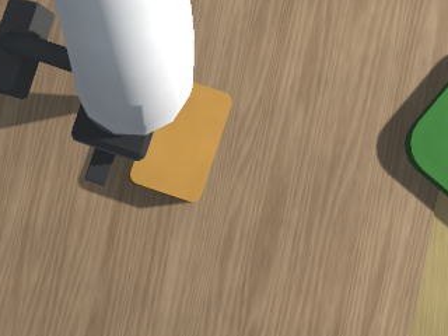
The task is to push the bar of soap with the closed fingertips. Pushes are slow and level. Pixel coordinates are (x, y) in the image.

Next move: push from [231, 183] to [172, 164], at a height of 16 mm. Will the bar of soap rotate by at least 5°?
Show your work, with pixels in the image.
In the image, it goes mostly left.
The center of mass is at [179, 139].
The push's line passes below the center of mass.
Pushing left, below the center of mass, turns it clockwise.
Answer: Yes.
